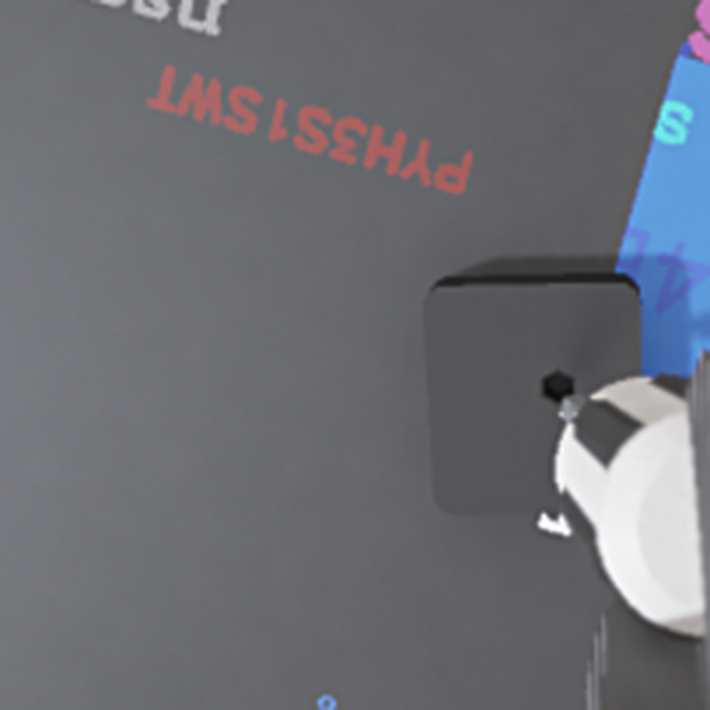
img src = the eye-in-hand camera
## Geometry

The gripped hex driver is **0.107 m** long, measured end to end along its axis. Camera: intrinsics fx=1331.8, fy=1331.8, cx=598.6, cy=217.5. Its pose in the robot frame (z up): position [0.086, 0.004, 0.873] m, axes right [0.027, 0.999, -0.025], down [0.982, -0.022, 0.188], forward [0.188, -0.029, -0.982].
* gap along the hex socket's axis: 12.1 mm
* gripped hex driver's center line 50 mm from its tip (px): (622, 447)

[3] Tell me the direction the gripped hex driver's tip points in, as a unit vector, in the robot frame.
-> [0.22, -0.18, -0.96]
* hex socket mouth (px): (558, 388)
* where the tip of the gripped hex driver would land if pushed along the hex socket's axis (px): (578, 387)
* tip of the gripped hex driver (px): (575, 409)

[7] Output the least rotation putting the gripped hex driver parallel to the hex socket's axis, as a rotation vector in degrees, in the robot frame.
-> [10, 13, 0]

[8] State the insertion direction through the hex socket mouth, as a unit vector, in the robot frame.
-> [0.00, 0.00, -1.00]

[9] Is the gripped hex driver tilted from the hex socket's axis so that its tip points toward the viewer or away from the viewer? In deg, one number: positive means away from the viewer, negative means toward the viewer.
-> 14

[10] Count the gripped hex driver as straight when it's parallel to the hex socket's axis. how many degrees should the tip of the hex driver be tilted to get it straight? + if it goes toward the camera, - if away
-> +14°

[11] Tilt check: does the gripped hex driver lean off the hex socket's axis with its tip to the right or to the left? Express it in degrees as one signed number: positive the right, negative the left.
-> -8

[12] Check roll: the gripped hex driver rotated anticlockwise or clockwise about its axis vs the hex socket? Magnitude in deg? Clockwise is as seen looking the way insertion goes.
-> Unclear from this view: probably between 35° clockwise and 7° clockwise. I'd look again from closer, or from another side.
